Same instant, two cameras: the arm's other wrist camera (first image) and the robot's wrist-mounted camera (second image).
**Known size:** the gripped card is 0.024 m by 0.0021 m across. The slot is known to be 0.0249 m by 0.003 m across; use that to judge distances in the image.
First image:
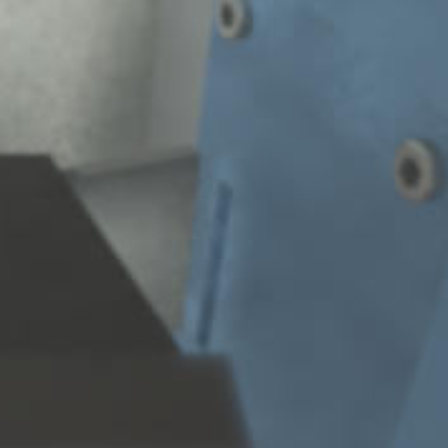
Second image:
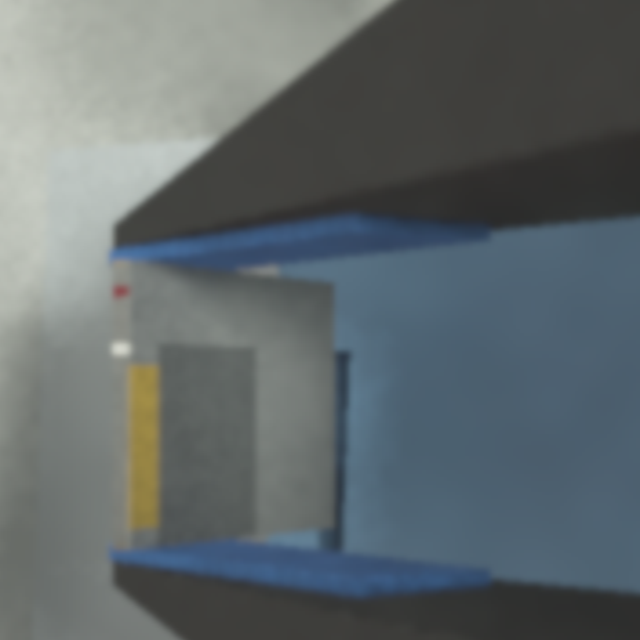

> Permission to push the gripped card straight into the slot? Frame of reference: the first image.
Not yet. Roll the gripped card 3 deg clockwise, as seen from its back end. Move the gripped card 4.0 mm down in the image and 6.1 mm away from the camera. Then guide it straight in.
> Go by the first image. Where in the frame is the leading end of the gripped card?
(188, 242)
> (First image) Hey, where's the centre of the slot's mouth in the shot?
(213, 271)
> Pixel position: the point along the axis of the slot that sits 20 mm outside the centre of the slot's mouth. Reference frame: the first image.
(56, 306)
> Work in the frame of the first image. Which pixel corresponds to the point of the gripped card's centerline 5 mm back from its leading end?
(147, 250)
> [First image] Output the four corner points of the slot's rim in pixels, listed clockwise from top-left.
(220, 177), (232, 191), (206, 357), (196, 342)
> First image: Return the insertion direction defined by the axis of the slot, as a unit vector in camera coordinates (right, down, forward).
[0.95, -0.21, 0.25]
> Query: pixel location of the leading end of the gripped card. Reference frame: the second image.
(326, 404)
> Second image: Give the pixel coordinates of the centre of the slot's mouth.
(333, 472)
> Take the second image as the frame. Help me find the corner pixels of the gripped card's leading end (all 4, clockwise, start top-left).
(317, 283), (335, 282), (335, 527), (317, 526)
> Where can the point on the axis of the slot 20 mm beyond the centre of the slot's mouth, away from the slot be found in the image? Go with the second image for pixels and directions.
(217, 479)
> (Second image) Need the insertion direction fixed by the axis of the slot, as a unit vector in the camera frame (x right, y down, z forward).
[0.61, 0.00, 0.79]
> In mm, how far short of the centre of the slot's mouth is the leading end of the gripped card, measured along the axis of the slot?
5.1 mm
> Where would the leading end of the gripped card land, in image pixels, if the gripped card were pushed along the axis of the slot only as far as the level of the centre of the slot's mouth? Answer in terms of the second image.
(353, 404)
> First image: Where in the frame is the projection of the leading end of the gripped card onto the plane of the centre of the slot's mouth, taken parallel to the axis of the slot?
(228, 233)
